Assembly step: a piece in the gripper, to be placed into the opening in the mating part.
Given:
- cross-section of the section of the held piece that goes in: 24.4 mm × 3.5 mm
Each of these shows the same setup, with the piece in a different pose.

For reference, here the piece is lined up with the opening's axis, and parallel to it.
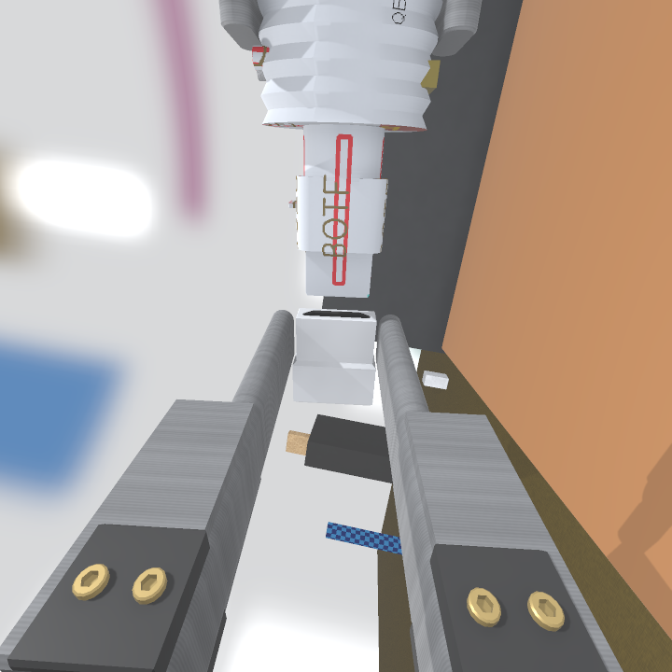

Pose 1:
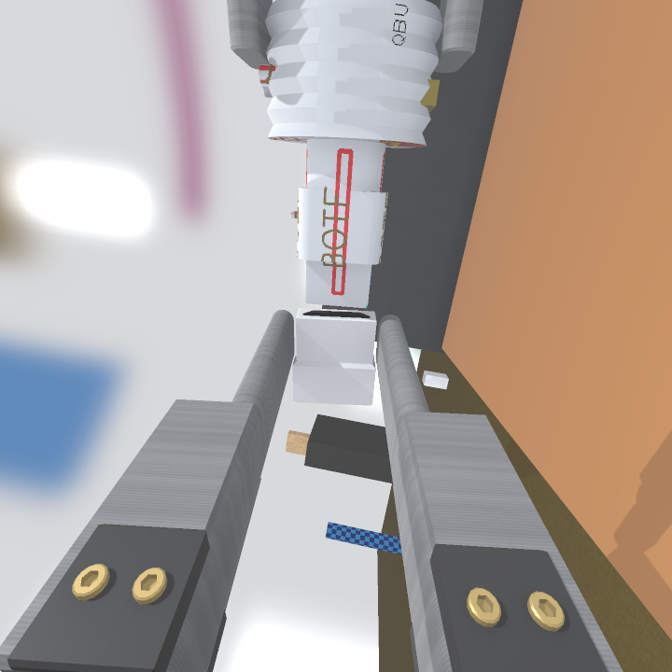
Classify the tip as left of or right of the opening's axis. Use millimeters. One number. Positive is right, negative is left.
0
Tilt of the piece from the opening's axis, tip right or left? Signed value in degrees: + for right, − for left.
-1
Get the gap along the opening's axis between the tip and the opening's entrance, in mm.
4

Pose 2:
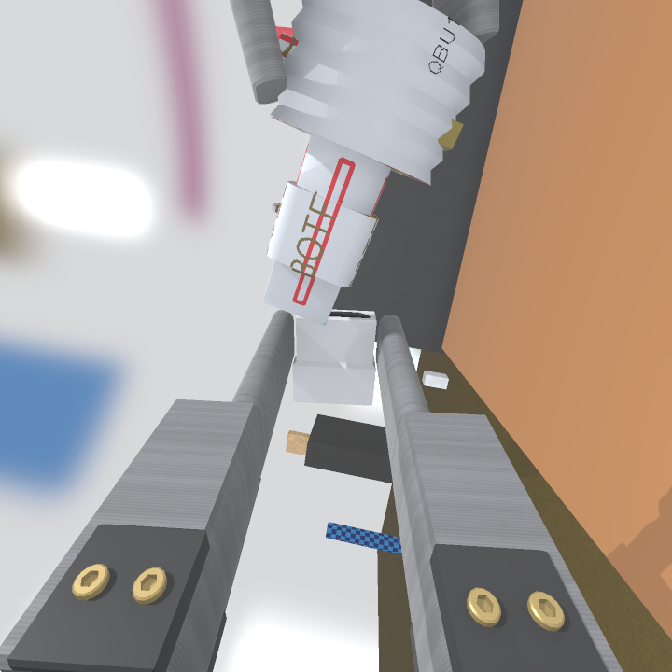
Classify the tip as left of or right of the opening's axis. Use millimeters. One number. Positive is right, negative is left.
-16
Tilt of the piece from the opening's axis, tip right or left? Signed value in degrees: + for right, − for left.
-19
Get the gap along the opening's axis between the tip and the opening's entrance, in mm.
4

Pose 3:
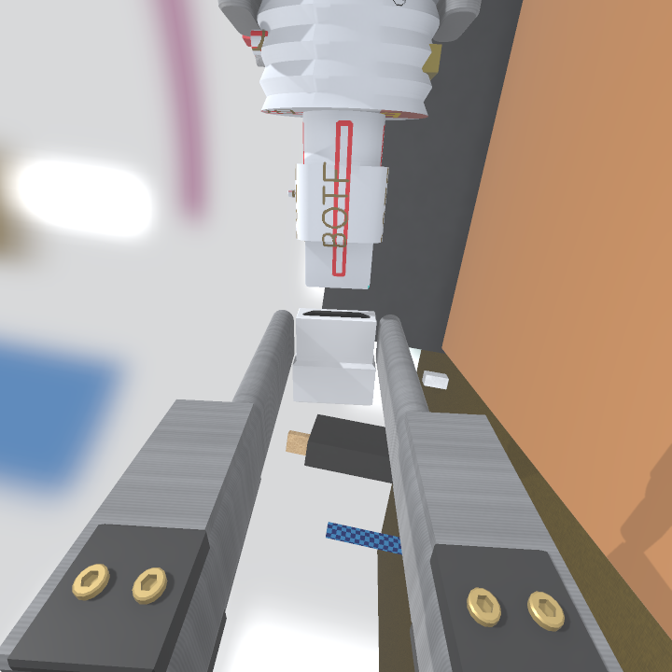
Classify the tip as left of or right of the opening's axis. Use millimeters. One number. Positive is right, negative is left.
0
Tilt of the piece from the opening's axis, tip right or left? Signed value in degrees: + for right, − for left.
0
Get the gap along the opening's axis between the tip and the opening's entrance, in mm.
11

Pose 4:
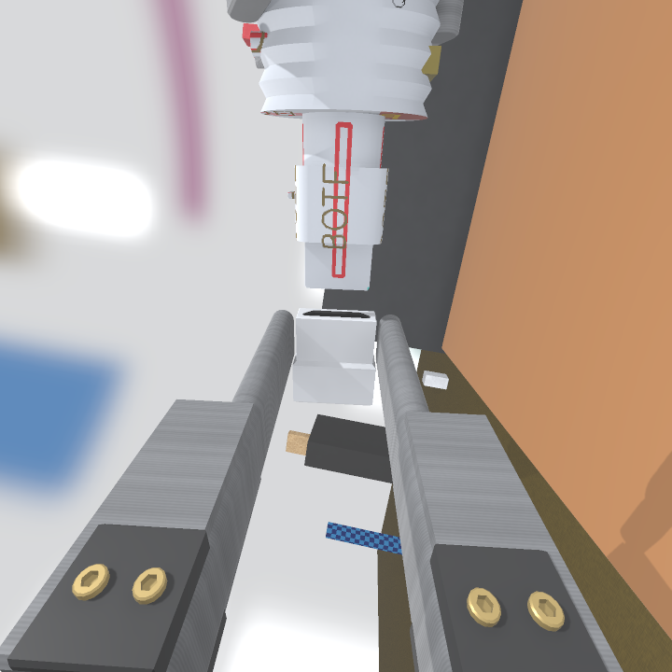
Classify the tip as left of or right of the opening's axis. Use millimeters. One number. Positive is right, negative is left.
0
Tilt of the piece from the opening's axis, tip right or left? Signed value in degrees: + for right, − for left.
0
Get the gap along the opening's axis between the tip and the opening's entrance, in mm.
11

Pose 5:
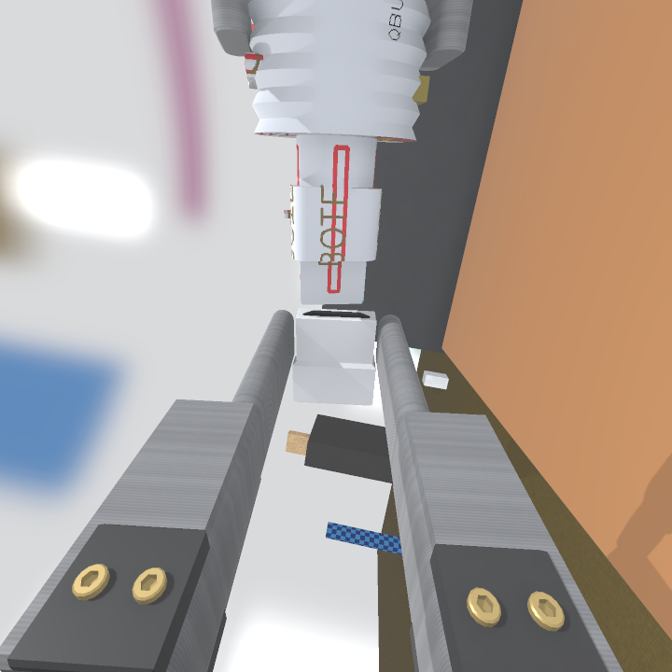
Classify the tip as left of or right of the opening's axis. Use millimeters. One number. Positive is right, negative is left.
-2
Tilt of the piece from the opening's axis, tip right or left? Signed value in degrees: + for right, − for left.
0
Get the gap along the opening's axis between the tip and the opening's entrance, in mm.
5

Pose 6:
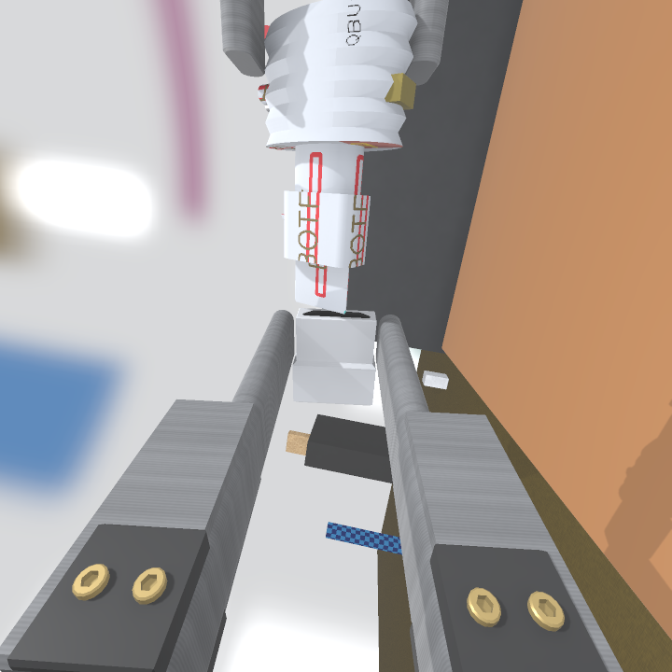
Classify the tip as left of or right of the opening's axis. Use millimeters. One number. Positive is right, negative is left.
-6
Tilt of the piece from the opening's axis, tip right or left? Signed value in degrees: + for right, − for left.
-1
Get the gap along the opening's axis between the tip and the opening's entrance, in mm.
3

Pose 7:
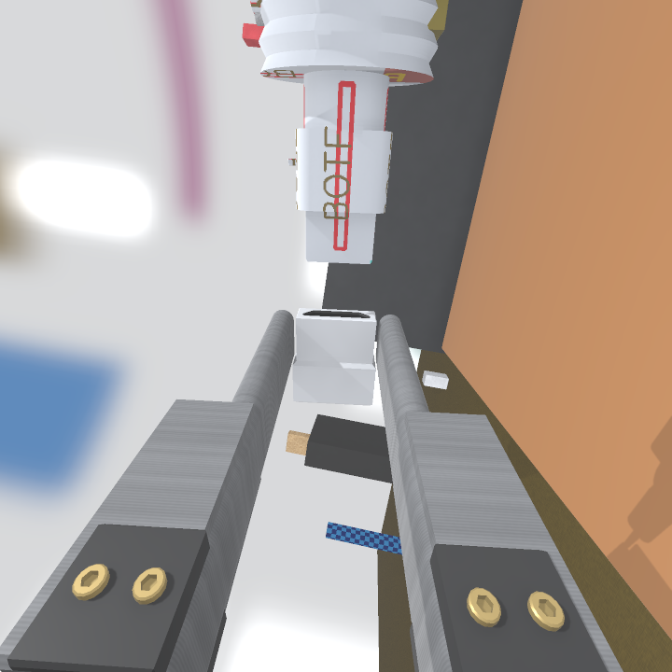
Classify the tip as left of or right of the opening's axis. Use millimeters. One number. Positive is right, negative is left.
0
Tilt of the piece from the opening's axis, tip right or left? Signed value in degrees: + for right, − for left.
0
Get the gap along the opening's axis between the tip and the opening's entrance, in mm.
21
